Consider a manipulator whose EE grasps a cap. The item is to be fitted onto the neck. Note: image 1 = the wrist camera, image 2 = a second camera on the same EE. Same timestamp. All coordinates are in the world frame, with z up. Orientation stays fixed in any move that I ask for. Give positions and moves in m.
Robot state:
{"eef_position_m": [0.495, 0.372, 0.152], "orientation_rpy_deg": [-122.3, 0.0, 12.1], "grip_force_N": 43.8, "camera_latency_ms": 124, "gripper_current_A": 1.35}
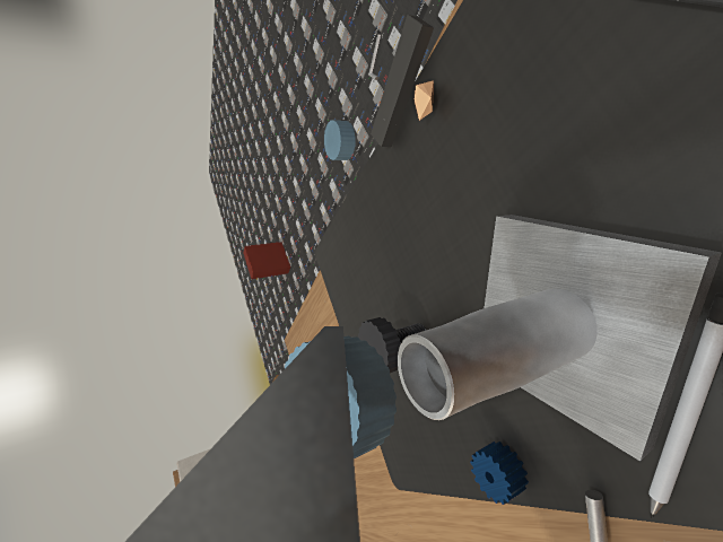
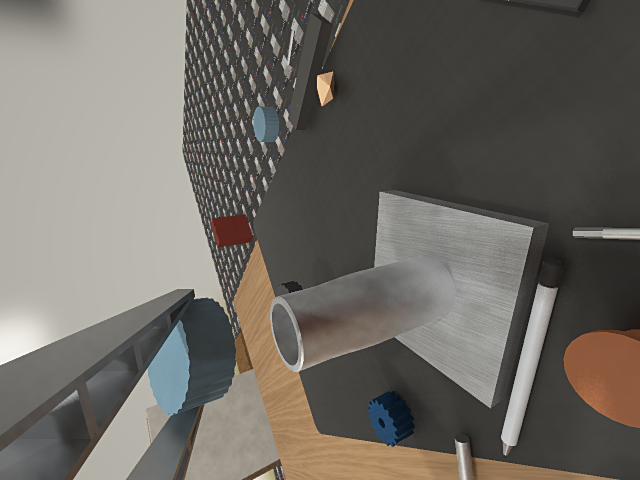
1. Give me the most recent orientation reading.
[-122.3, 0.0, 12.1]
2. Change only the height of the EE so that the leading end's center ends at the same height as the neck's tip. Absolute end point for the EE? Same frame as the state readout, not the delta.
[0.495, 0.372, 0.119]
